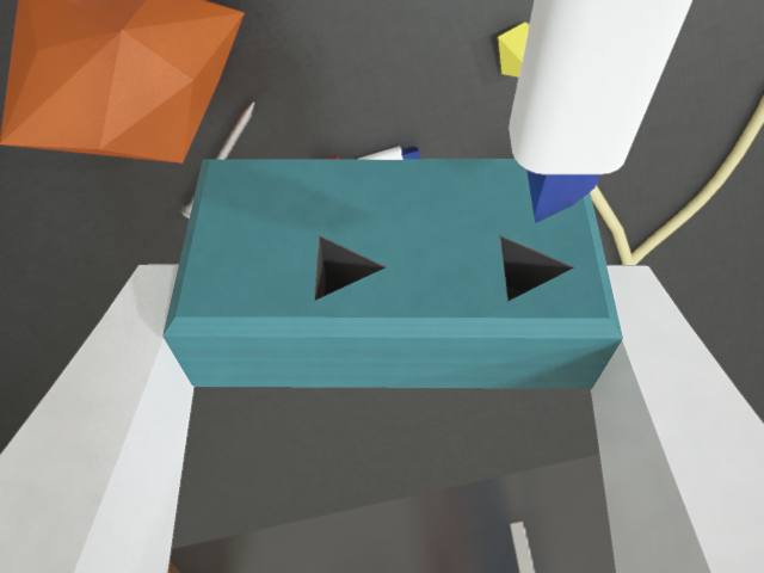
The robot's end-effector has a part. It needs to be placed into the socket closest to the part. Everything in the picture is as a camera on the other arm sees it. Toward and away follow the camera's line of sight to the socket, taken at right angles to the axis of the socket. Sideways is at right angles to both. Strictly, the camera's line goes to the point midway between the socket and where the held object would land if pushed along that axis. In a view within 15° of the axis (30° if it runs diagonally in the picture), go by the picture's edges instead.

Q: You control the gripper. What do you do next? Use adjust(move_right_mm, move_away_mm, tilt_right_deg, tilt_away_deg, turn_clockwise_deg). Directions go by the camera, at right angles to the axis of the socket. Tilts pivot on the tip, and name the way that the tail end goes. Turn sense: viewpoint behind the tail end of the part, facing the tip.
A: adjust(0.0, 0.0, 0, 0, 0)
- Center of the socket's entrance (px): x=527, y=267
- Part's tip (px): x=546, y=205
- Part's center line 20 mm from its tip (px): x=593, y=48
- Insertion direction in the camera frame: [0.02, 0.55, 0.83]
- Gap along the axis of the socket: 11.8 mm
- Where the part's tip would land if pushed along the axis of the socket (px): x=527, y=267
